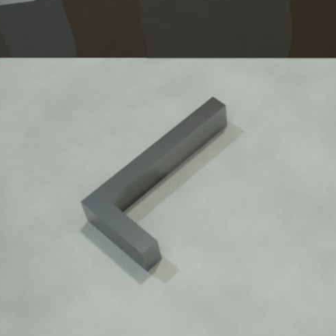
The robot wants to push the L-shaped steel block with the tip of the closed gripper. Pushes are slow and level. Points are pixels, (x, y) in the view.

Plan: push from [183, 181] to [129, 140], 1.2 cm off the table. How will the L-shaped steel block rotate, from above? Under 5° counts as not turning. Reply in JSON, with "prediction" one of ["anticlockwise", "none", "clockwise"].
{"prediction": "anticlockwise"}
